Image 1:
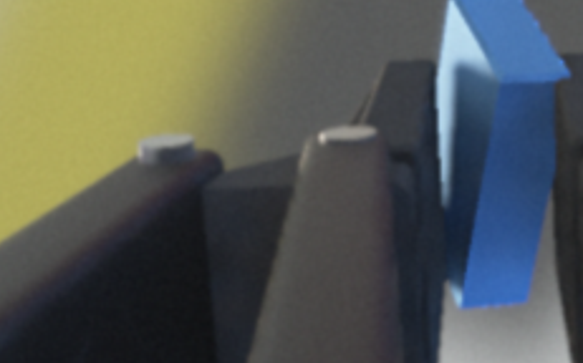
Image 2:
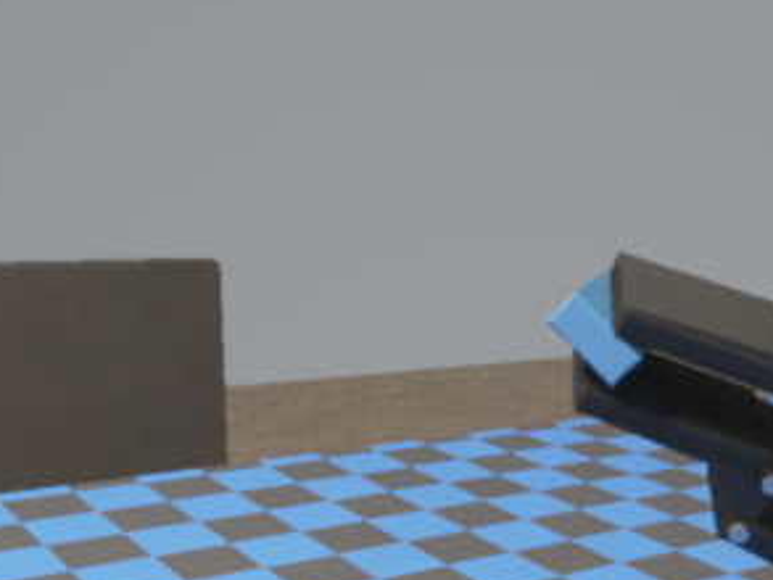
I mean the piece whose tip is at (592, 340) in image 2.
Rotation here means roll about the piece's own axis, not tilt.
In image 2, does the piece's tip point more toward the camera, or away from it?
Toward

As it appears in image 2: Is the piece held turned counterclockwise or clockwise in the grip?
Clockwise
